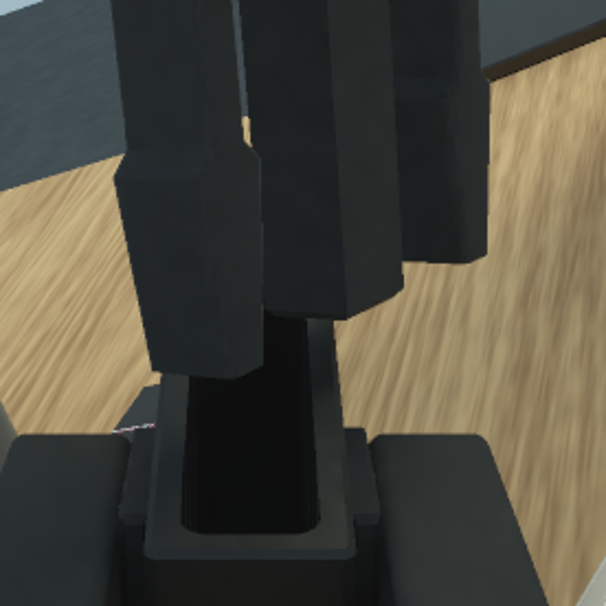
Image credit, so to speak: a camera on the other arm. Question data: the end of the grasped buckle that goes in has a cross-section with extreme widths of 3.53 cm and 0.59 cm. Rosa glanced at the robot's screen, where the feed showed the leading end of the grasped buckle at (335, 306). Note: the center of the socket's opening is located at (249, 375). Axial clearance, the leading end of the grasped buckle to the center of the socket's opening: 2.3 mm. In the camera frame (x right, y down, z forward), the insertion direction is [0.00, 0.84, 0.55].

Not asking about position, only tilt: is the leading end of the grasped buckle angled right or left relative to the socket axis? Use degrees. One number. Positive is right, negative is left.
5
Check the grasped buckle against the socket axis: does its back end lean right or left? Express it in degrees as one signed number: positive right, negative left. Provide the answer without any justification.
-5
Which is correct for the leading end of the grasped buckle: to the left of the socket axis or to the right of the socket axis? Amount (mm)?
Right, 5.2 mm
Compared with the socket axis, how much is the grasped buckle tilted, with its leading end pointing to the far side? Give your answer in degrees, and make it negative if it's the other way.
-11
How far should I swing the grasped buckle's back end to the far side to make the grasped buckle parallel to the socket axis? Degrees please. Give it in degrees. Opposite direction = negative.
-11
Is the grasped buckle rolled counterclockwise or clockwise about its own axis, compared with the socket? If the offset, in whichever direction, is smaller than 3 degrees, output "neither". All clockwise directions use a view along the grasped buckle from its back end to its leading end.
Clockwise
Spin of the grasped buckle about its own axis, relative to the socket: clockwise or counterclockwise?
Clockwise
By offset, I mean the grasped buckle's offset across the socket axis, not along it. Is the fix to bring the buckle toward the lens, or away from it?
Toward the lens, 5.1 mm.
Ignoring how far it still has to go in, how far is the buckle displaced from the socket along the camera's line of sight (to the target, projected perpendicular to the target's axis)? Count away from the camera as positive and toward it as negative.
+5.1 mm
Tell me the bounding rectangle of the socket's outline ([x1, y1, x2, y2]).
[178, 258, 321, 534]
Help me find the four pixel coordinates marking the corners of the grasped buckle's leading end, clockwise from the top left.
(146, 371), (414, 250), (490, 253), (233, 379)
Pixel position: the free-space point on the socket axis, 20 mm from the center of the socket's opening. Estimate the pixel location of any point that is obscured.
(249, 42)
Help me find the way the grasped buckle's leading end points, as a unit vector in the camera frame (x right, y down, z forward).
[0.09, 0.92, 0.38]
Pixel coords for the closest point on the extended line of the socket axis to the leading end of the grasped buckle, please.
(249, 340)
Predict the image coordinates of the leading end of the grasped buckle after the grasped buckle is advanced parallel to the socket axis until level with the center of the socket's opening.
(334, 340)
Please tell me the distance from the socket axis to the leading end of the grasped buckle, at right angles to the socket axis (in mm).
7.3 mm
